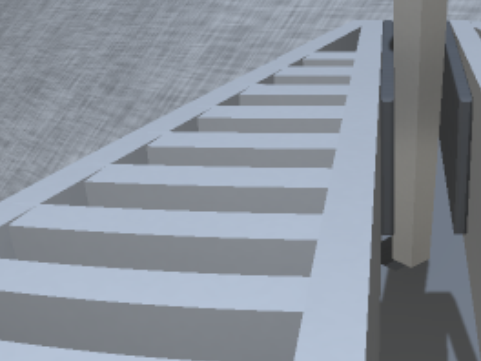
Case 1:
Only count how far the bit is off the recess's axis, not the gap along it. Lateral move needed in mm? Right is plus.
-3 mm
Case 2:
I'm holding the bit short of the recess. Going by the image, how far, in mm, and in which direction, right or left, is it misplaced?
3 mm, right
